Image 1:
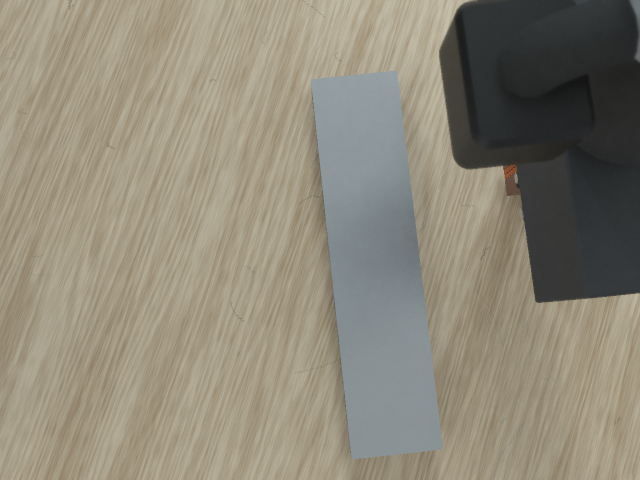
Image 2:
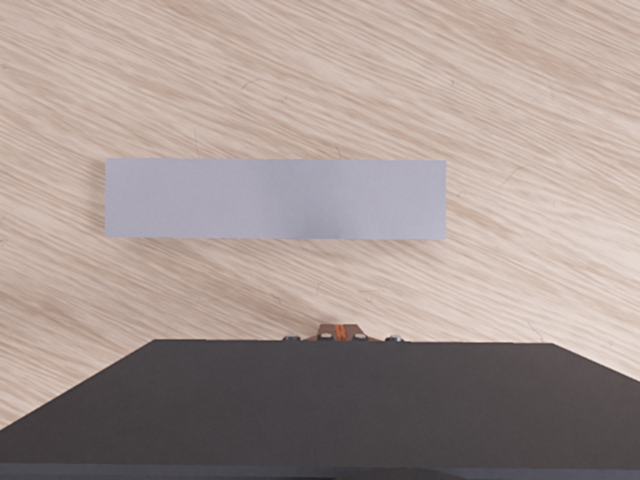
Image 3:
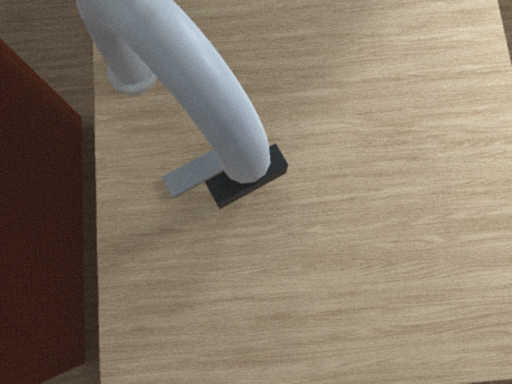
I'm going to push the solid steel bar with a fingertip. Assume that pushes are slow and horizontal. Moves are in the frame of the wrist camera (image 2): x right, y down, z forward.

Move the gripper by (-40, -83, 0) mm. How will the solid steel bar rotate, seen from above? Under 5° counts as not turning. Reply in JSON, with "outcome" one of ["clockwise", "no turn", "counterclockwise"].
{"outcome": "no turn"}
